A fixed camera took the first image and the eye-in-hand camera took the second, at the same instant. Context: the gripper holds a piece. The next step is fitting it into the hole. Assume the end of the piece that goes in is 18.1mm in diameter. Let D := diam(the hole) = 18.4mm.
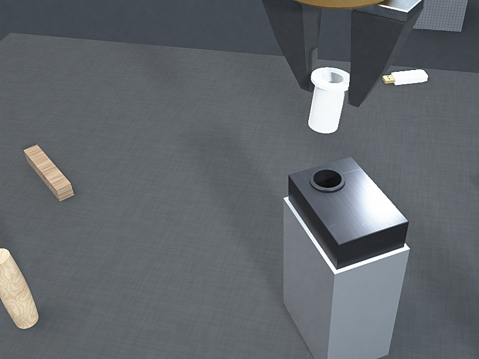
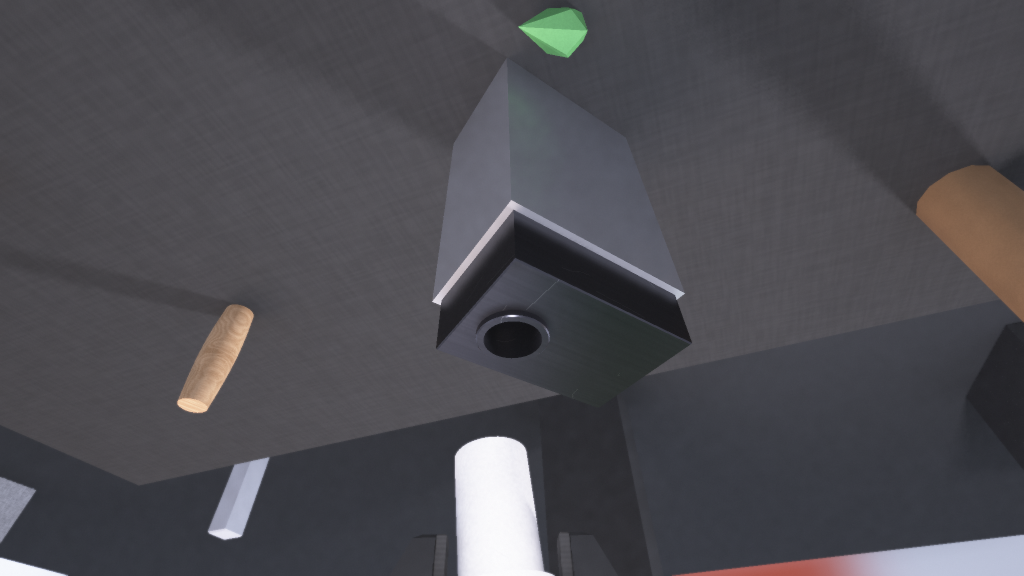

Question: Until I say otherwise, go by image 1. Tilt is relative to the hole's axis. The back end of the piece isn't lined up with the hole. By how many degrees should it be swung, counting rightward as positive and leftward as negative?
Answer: -7°

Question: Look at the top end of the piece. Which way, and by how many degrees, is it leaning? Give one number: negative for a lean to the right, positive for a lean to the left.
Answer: -7°

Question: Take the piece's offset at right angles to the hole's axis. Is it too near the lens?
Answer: No

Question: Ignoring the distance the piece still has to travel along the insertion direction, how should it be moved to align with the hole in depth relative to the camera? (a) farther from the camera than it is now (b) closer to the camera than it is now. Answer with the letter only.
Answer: b

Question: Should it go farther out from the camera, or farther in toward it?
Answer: Farther in toward the camera, 4.6 mm.

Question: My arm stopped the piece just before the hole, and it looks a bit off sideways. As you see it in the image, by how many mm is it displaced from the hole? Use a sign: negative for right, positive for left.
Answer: +4.7 mm

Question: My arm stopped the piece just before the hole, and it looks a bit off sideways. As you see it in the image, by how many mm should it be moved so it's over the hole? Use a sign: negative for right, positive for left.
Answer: -4.7 mm

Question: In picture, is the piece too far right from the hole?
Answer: No

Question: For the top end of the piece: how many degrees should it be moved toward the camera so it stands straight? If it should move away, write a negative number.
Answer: +2°

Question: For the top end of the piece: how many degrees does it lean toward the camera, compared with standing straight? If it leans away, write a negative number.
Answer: -2°
